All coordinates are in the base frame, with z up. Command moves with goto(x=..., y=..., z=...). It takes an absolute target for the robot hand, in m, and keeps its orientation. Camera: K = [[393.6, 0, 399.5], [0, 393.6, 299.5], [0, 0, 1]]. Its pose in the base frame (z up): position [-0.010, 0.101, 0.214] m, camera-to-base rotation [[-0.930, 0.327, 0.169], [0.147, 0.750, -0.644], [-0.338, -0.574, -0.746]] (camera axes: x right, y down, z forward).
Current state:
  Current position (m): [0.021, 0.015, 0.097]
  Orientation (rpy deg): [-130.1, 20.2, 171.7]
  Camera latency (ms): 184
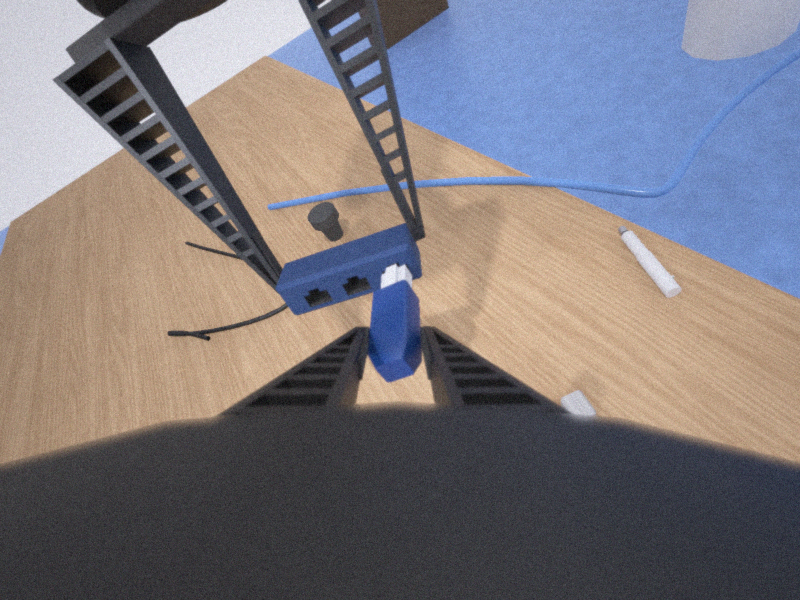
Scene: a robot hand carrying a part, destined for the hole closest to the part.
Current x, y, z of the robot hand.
[0.021, 0.015, 0.097]
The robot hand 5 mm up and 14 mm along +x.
goto(x=0.035, y=0.015, z=0.102)
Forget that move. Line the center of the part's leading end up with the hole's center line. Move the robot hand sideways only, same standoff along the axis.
goto(x=0.021, y=0.015, z=0.097)
